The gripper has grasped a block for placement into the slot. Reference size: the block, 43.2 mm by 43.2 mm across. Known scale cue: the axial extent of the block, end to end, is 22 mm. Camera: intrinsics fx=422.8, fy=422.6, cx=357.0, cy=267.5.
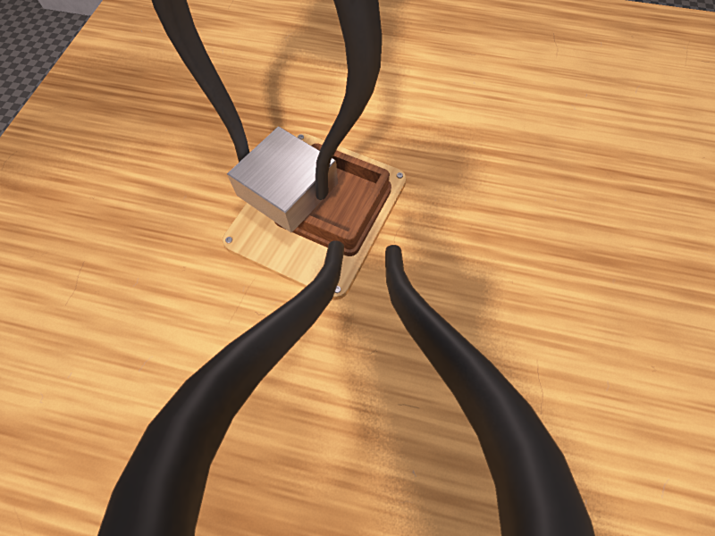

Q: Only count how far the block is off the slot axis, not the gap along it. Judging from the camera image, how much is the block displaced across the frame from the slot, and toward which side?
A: 26.6 mm toward the left
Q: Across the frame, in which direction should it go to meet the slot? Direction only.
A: right
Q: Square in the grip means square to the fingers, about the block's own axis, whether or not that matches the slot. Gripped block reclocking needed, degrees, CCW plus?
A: +11°
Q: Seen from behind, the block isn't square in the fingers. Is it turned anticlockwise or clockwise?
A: clockwise
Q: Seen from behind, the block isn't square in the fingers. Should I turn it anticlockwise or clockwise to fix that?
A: anticlockwise
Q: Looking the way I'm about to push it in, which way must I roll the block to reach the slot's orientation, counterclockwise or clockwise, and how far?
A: Counterclockwise, 11°.
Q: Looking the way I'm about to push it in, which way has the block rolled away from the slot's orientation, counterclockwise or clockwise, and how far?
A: Clockwise, 11°.
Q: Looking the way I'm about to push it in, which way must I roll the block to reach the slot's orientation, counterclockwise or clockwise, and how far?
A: Counterclockwise, 11°.
